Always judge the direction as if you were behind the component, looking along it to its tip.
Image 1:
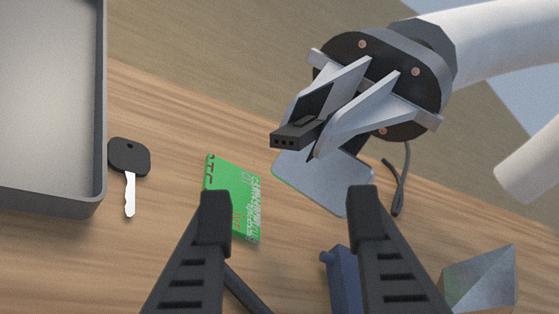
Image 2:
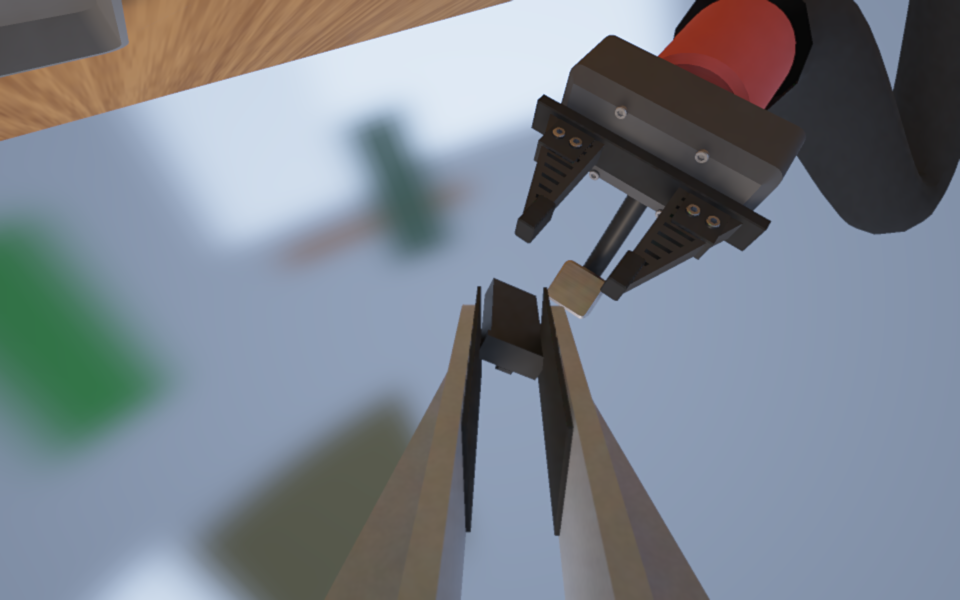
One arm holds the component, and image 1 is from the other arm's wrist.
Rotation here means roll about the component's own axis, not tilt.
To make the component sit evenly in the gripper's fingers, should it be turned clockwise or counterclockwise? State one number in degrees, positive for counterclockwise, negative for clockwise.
25
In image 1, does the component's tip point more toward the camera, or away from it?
Toward
